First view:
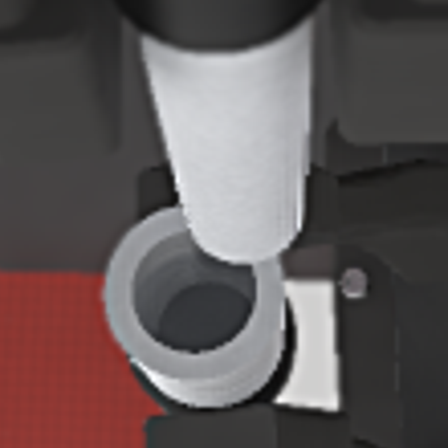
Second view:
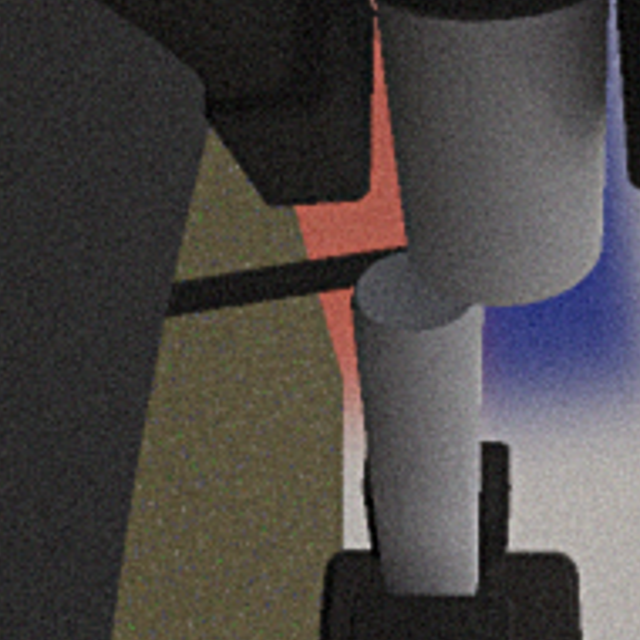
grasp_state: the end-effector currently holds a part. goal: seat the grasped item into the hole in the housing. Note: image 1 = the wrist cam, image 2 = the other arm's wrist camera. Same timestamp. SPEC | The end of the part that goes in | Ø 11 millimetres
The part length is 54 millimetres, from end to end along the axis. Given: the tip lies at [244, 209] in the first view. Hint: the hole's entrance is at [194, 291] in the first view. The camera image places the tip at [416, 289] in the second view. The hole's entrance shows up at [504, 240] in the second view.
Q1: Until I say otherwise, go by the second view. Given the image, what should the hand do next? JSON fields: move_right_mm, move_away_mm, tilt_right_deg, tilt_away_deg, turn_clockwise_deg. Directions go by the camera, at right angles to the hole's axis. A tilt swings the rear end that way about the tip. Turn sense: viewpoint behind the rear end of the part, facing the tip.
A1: {"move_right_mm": 7.7, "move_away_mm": 4.3, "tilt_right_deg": 4, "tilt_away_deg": 0, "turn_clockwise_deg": 0}
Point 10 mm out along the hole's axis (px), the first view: [185, 268]
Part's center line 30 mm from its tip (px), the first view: [230, 67]
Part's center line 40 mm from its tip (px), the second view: [429, 555]
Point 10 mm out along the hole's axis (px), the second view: [508, 324]
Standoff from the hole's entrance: 1 mm
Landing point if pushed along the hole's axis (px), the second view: [415, 282]
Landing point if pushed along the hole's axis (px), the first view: [244, 211]
